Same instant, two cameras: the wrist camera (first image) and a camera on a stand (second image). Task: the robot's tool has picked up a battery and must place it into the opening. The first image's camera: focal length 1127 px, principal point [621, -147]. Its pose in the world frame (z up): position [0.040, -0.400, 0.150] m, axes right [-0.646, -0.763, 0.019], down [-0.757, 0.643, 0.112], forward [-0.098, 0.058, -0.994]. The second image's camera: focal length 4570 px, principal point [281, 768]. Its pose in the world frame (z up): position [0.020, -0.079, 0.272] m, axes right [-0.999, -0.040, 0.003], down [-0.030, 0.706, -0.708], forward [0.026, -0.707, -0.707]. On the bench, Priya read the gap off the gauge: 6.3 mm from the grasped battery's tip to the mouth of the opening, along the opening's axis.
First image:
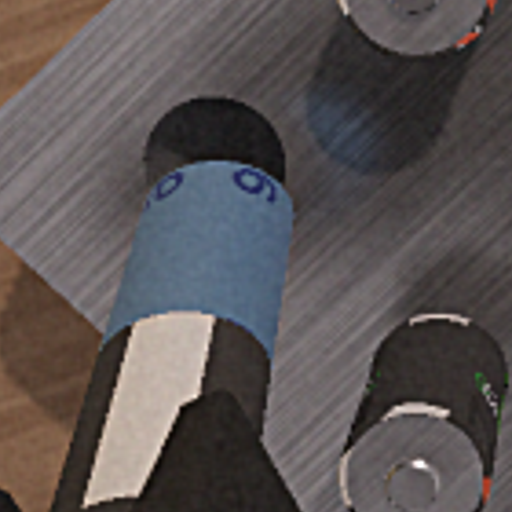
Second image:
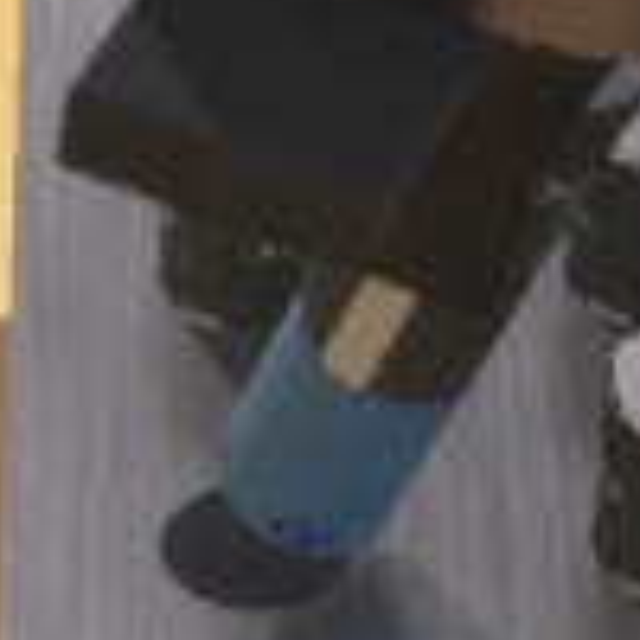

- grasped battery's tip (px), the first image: [219, 214]
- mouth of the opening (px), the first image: [214, 164]
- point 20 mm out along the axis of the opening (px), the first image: [136, 253]
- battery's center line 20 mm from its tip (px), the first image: [180, 388]
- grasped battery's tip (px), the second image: [302, 483]
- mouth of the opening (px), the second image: [254, 545]
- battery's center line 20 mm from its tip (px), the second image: [398, 316]
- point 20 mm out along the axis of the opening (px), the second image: [254, 344]
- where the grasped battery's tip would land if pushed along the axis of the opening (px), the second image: [301, 544]
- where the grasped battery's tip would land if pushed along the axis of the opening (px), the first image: [239, 188]

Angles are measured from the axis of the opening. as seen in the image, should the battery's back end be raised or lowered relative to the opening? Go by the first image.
it should be raised.

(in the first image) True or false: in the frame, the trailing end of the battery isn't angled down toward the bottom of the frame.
False

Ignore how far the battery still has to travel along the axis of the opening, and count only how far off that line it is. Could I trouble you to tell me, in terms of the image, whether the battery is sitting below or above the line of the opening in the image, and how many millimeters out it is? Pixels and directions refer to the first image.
Below, 3 mm

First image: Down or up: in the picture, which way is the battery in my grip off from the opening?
down

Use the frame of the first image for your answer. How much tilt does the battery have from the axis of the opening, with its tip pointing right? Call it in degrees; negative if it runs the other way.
-8

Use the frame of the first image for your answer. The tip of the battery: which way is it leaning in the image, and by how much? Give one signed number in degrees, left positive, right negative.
8°
